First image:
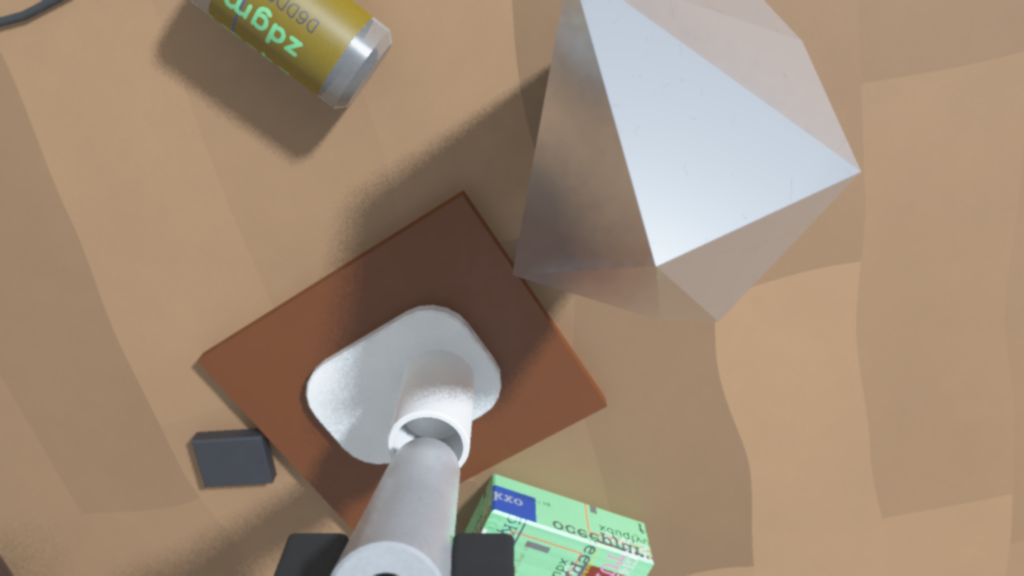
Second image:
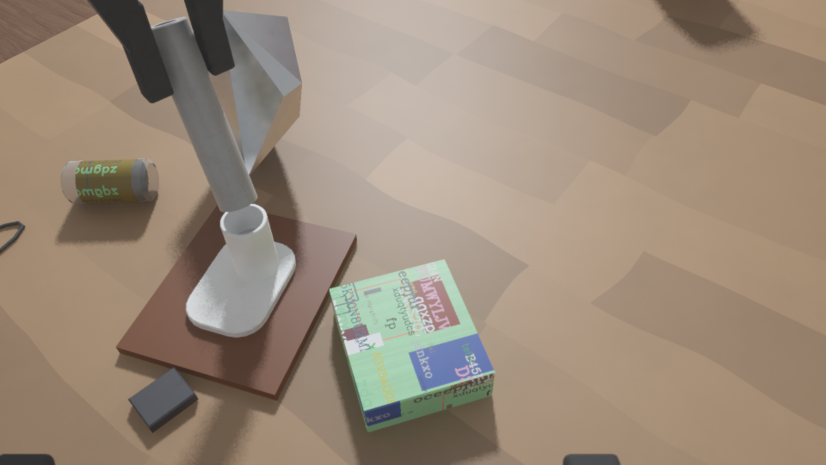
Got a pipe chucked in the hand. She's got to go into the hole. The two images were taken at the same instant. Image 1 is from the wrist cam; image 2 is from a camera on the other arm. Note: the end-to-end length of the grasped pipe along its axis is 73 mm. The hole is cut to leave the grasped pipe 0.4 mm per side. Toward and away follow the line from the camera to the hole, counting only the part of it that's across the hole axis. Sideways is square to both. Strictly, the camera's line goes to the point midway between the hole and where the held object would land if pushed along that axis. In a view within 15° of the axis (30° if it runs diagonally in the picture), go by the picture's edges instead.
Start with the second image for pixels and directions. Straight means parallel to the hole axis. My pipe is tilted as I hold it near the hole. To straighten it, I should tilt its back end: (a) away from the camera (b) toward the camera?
b
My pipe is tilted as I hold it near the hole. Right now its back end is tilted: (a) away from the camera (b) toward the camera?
a
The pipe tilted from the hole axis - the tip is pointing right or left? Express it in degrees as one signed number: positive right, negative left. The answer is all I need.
5
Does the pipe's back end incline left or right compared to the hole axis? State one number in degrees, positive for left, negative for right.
5
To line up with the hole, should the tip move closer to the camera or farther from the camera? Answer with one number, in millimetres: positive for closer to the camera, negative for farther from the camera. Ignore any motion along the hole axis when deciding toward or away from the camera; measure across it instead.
0.1
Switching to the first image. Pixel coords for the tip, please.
[424, 472]
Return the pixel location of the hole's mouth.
[428, 446]
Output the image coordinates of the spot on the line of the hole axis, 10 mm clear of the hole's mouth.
[423, 473]
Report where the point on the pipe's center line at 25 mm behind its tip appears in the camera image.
[415, 502]
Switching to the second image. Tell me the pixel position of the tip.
[238, 203]
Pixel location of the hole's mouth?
[243, 219]
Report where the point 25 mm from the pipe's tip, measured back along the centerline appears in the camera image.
[215, 146]
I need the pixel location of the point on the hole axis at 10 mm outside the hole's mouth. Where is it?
[238, 202]
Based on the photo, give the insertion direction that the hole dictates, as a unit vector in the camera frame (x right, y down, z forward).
[0.03, 0.66, 0.75]
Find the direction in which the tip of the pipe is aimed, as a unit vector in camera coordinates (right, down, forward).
[0.25, 0.86, 0.44]
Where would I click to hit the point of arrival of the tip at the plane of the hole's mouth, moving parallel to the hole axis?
[243, 219]
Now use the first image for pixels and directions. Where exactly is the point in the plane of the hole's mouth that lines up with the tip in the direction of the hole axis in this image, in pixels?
[428, 446]
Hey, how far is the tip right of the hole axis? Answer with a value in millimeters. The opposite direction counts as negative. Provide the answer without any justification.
0.2
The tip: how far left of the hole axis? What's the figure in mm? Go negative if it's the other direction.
-0.2
